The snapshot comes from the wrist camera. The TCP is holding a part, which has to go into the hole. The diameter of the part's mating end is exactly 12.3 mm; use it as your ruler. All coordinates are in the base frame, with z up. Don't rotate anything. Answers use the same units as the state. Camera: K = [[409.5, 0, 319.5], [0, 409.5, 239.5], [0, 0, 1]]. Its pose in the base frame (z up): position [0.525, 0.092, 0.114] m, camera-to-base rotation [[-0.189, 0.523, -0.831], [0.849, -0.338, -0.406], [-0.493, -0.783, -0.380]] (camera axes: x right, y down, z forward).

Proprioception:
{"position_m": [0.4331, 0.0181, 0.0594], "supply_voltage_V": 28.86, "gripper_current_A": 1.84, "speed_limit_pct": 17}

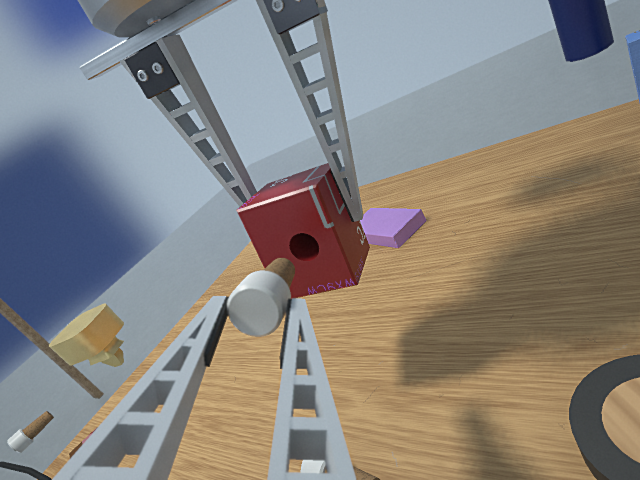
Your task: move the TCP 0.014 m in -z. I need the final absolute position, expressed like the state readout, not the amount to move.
[0.4331, 0.0181, 0.0454]

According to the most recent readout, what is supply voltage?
28.86 V
